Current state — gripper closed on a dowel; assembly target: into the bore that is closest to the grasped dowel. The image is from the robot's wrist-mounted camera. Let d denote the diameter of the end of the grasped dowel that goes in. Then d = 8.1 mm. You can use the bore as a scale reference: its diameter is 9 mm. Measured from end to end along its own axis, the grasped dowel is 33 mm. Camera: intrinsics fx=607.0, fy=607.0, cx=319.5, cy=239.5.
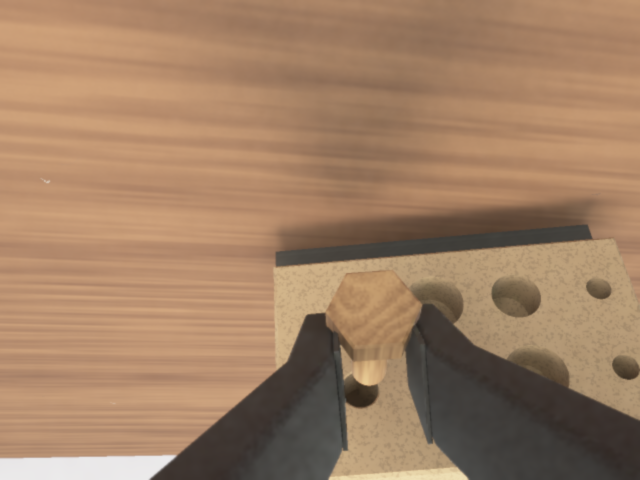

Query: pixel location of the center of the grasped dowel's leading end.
[368, 368]

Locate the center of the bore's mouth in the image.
[360, 388]

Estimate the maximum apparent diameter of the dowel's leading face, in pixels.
35

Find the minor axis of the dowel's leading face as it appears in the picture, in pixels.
33

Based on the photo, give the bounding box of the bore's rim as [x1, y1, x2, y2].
[341, 371, 378, 407]

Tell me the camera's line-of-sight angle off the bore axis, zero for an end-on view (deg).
18

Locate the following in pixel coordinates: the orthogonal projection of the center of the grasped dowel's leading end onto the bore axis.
[359, 375]

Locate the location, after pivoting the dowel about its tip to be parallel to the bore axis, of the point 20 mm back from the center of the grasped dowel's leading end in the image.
[368, 334]

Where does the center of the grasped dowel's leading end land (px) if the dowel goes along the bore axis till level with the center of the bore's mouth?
[368, 382]

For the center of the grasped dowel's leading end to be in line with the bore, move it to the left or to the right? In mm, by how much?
2 mm left

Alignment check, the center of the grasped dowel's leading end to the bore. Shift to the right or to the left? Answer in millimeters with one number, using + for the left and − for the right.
2

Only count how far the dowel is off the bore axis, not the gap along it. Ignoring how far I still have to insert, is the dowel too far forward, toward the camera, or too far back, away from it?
It's too far back.

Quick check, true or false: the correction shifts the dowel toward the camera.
True

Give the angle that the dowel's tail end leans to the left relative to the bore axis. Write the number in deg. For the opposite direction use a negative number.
-2
